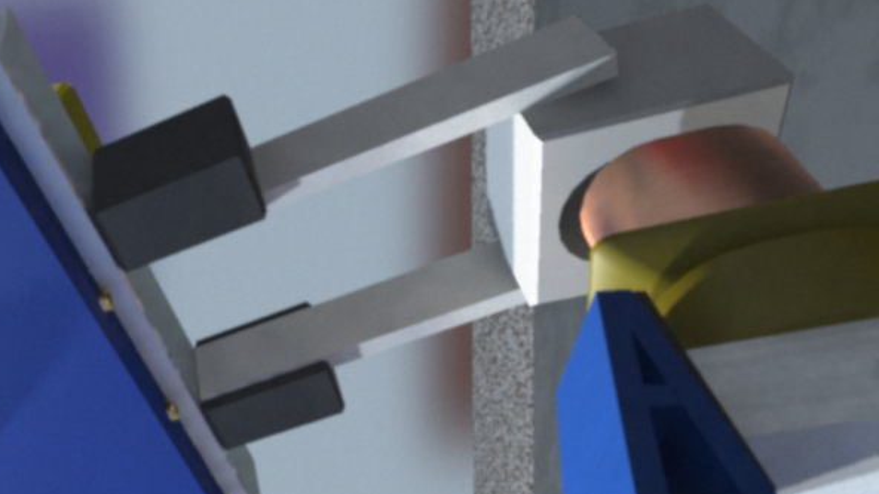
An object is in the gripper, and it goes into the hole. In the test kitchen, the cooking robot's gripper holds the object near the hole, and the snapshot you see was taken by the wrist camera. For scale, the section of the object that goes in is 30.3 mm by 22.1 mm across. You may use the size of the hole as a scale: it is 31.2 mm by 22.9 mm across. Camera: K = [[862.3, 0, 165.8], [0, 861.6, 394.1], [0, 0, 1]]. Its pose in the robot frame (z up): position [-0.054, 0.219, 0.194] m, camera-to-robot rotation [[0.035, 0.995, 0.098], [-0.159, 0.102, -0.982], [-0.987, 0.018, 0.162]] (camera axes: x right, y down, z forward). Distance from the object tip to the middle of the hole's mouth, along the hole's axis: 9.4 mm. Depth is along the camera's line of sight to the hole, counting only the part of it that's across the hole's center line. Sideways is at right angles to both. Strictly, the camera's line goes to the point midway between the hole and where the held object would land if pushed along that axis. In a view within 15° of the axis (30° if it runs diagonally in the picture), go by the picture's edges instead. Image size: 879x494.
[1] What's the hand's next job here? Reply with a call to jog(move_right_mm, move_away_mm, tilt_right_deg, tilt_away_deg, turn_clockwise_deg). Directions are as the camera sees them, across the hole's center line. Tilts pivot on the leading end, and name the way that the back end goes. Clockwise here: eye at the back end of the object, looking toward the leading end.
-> jog(-4.6, 7.9, 3, 1, 2)

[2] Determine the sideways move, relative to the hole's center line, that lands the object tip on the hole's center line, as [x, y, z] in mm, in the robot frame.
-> [6.9, -5.8, -1.6]

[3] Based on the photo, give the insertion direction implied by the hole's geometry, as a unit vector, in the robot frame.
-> [-0.62, -0.77, 0.11]

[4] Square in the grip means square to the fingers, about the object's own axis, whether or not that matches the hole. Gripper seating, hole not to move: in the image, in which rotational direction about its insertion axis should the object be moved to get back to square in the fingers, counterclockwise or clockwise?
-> Clockwise

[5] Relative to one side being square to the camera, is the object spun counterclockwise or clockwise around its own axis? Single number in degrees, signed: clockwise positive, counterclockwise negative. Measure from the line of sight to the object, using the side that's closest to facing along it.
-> 28

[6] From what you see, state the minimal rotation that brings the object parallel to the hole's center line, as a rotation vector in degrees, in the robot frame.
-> [-2, 2, 1]

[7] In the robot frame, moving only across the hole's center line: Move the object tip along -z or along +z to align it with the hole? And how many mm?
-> -z, 2 mm
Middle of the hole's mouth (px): [649, 204]
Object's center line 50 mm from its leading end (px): [828, 411]
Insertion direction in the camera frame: [-0.01, -0.70, 0.72]
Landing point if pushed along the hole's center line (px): [653, 160]
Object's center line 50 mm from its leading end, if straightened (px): [854, 405]
